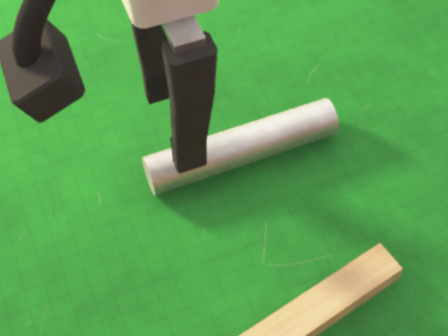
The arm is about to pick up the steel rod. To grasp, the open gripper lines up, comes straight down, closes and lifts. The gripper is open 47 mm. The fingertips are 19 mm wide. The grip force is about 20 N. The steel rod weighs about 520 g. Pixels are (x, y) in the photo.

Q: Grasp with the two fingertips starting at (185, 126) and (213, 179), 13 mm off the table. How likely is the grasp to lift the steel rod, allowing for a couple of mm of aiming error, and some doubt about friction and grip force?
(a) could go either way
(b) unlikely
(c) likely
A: a
